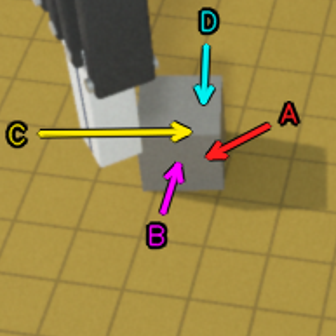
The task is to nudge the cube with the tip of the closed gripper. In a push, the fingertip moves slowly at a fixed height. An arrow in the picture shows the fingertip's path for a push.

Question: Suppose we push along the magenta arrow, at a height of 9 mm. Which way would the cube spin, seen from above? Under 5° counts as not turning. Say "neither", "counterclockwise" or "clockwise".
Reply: neither
